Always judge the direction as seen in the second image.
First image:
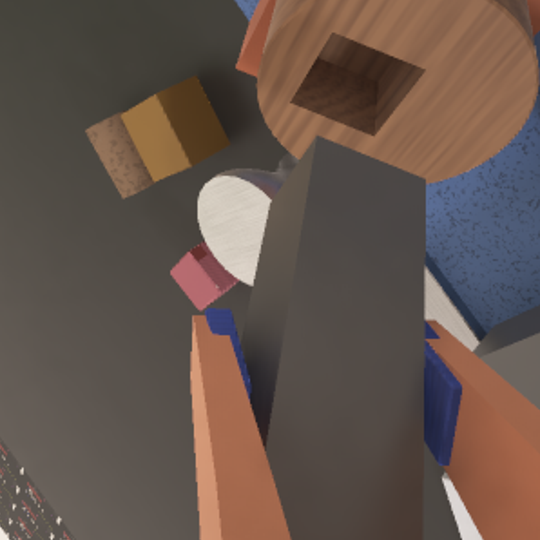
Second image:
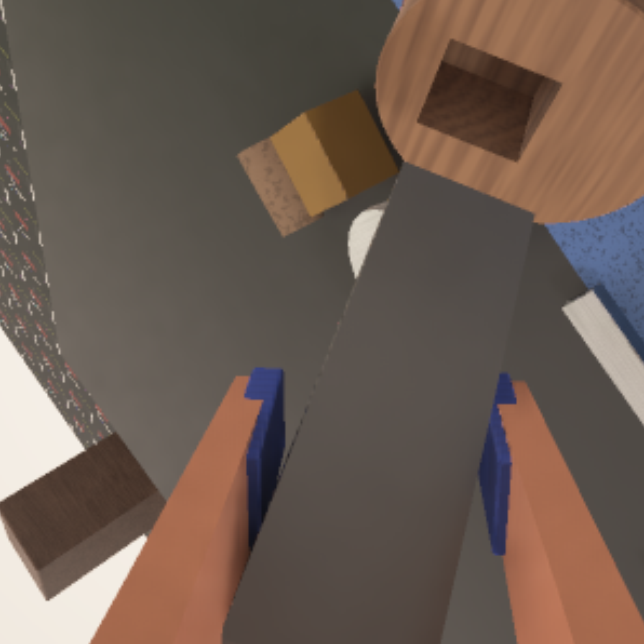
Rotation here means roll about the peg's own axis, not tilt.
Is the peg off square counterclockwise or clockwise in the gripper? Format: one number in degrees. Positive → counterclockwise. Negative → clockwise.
-14
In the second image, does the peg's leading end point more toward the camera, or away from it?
Away
